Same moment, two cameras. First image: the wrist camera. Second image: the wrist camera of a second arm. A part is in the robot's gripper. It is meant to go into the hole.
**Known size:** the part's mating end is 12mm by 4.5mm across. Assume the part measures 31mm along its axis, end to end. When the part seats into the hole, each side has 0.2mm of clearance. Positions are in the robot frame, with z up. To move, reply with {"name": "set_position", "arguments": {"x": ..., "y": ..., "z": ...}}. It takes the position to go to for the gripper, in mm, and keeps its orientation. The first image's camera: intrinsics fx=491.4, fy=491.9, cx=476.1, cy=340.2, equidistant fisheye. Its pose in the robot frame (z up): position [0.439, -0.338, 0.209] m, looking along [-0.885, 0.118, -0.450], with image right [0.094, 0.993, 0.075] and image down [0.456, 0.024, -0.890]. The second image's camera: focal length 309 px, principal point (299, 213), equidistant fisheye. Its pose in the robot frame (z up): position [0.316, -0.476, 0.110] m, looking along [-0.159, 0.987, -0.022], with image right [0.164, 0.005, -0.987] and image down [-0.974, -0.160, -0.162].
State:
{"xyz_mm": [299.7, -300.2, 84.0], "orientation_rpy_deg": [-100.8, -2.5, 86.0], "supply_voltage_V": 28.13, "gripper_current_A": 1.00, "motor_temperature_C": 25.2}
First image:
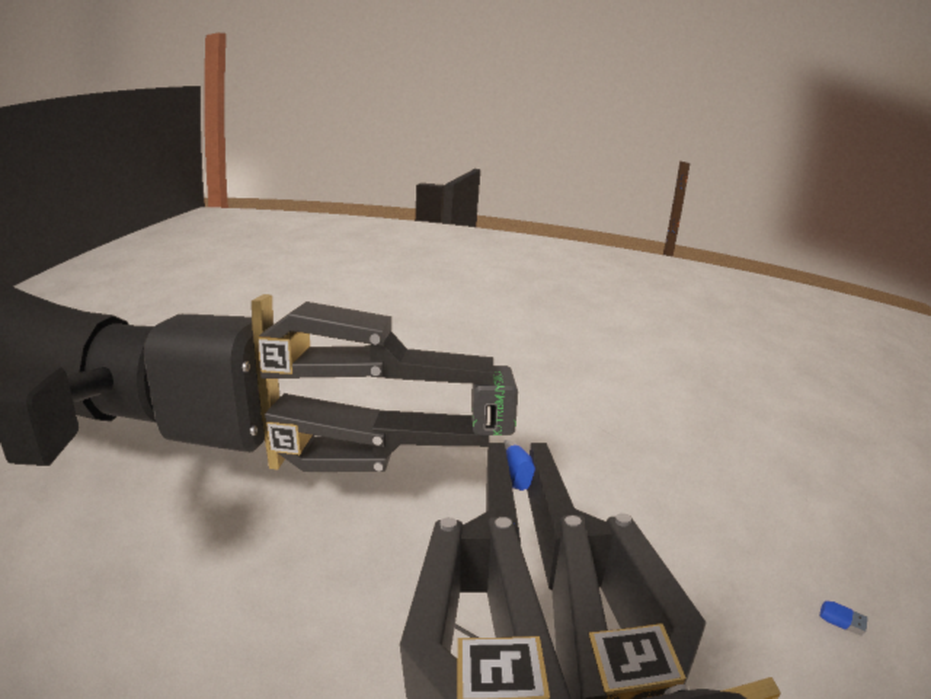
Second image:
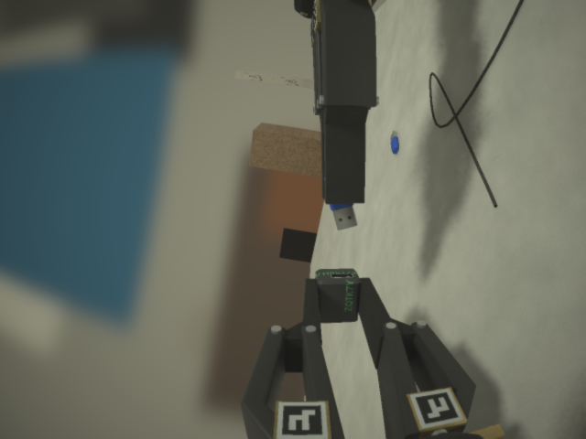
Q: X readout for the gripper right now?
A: 299.7
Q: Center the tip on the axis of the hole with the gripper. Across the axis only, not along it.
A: {"name": "set_position", "arguments": {"x": 298.9, "y": -304.6, "z": 86.8}}
